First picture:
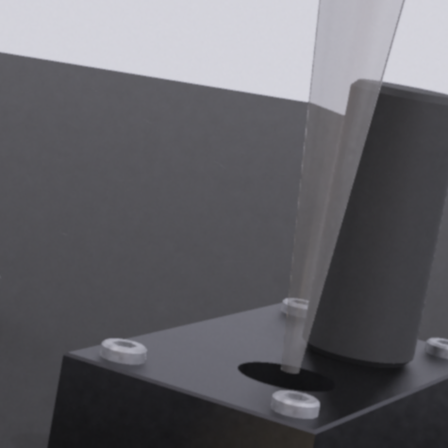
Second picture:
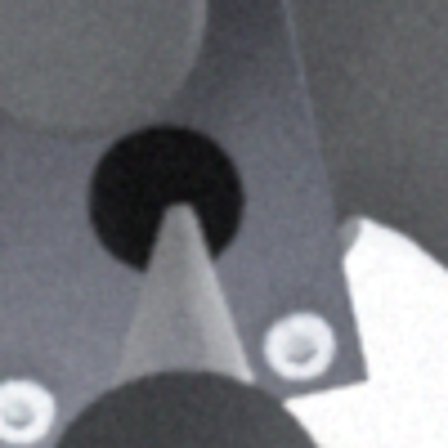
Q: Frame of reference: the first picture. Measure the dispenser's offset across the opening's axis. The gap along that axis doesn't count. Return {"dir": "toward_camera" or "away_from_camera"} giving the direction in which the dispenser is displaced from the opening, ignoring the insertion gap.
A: {"dir": "toward_camera"}
